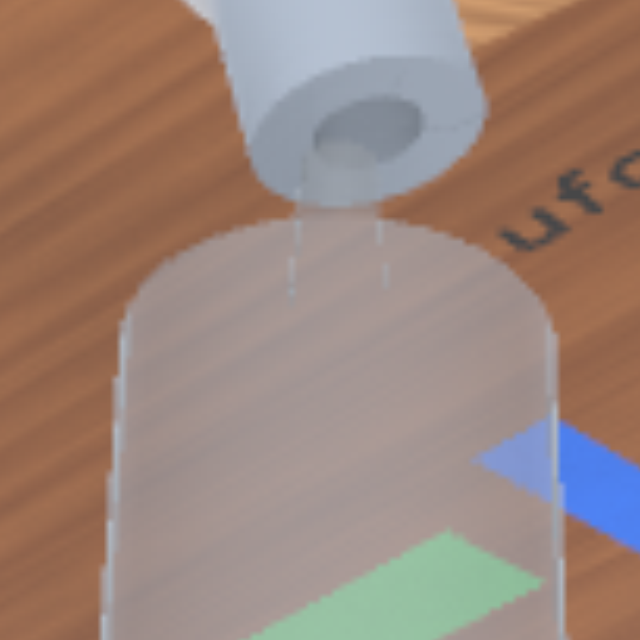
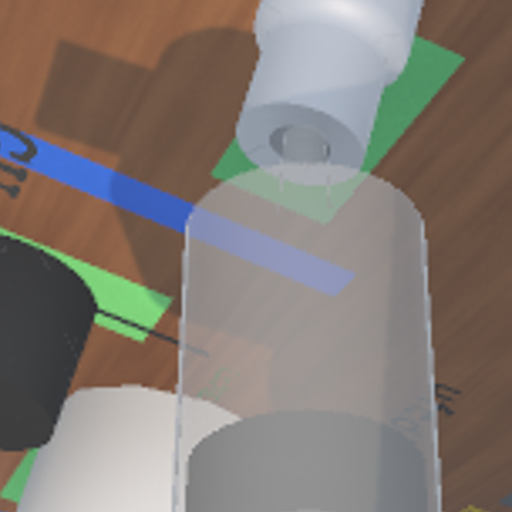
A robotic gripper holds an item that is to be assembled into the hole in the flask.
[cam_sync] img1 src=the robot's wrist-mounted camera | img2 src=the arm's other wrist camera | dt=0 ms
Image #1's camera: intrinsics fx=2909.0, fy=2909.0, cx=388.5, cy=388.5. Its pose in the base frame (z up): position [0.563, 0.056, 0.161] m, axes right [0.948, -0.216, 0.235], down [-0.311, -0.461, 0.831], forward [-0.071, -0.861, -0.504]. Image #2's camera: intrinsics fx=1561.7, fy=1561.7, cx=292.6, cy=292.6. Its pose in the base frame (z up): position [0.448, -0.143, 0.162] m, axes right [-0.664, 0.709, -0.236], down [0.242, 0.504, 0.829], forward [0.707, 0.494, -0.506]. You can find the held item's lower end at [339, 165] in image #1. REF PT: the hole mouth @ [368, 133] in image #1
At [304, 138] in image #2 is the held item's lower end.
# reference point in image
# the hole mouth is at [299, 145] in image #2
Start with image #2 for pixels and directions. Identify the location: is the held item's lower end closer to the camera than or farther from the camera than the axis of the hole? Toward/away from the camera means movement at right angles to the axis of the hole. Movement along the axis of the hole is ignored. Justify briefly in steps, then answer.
Image #2: tip at [304, 138], hole at [299, 145]
Image #1: tip at [339, 165], hole at [368, 133]
Let g be the gap along the axis, d the offset away from image #2's camera, and s the offset to the right in image #2
s ≈ 0.3 mm
In image #2 it looks -0.8 mm out along the axis: 0.81 g + 0.58 d = -0.8
In image #1 it looks 1.2 mm out along the axis: 0.82 g - 0.35 d - 0.46 s = 1.2
Solving: g = 0.7 mm, d = -2.3 mm
So: closer
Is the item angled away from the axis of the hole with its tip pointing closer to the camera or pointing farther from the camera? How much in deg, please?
farther, 6°
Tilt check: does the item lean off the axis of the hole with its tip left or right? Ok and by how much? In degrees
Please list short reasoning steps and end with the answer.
Tip at [304, 138]
30 mm back along its center line: [305, 398]
If it were straight, that would be at [225, 401]
The difference has a component of 75.0 px right
At about 11.33 px/mm, that's 75.0 / 11.33 = 6.6 mm
Its rear end leans asin(6.6 / 30) = 13° that way, so its tip points left
So: left, 13°
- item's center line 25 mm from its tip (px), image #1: [334, 554]
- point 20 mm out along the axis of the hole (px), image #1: [460, 443]
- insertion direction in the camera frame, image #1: [-0.24, -0.83, 0.50]
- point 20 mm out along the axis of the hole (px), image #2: [249, 312]
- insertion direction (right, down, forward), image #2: [0.24, -0.83, 0.51]
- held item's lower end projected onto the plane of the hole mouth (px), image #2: [306, 133]
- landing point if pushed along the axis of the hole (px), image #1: [337, 155]
